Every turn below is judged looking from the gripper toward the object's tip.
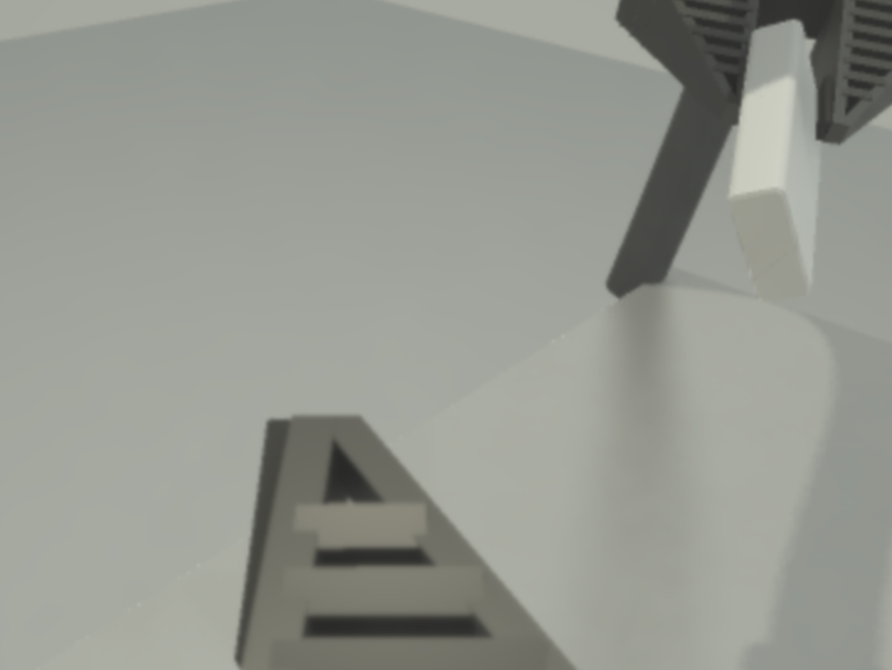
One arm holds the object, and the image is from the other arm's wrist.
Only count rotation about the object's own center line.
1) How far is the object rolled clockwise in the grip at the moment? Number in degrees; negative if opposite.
31.4
